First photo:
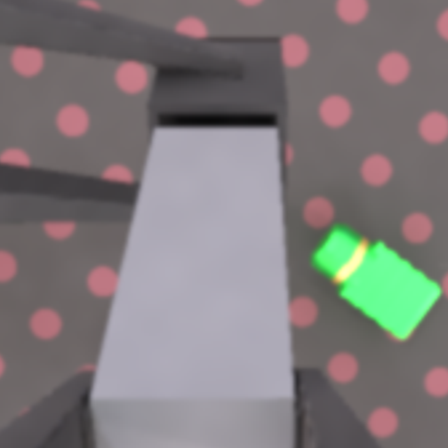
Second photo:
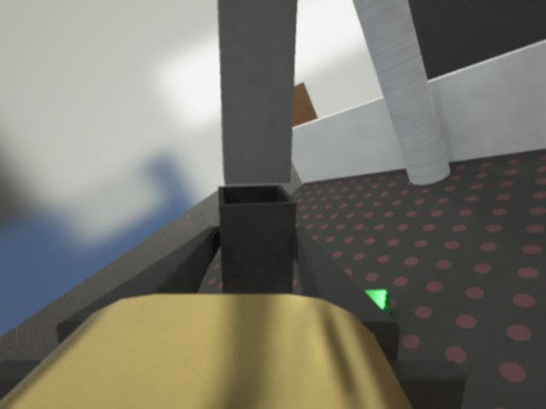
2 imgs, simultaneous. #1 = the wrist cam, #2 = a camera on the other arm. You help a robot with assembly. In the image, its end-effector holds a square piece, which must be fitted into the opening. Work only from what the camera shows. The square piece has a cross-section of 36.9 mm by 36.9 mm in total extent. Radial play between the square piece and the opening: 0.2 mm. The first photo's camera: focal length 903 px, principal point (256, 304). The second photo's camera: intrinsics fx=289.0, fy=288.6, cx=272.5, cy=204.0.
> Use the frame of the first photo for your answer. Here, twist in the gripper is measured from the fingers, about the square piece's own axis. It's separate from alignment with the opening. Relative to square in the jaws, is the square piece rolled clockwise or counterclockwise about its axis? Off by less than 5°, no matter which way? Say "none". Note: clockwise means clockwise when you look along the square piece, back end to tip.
none

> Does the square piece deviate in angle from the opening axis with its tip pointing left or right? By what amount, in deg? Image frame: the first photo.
0°

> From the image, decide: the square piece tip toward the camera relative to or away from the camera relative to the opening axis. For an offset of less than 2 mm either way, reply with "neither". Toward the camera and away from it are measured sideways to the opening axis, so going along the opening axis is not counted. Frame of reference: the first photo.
neither

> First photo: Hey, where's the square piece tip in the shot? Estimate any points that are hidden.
(217, 183)

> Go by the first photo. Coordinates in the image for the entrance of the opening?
(218, 169)

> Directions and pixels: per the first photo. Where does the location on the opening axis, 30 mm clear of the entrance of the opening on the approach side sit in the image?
(215, 210)

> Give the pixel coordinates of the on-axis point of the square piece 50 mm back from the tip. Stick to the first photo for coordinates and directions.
(211, 264)

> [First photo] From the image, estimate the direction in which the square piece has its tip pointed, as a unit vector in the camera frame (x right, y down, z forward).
[0.00, -0.54, 0.84]

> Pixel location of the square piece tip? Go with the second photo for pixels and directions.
(253, 176)

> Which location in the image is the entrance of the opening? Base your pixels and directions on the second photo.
(253, 194)

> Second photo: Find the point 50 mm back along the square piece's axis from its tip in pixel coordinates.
(254, 89)

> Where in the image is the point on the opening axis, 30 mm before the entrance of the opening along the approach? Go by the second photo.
(253, 145)

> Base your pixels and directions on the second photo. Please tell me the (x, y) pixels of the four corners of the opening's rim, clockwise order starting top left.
(222, 187), (276, 185), (290, 201), (224, 204)

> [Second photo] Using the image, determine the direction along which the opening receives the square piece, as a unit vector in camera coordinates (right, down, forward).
[-0.02, 0.95, 0.31]

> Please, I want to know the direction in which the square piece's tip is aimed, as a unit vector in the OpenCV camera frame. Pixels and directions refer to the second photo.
[-0.02, 0.95, 0.31]

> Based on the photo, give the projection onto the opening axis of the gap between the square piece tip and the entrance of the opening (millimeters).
11.2 mm

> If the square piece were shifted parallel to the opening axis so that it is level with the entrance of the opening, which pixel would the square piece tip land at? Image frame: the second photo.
(253, 194)

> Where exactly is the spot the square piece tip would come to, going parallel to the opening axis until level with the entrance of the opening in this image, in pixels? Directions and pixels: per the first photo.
(218, 169)
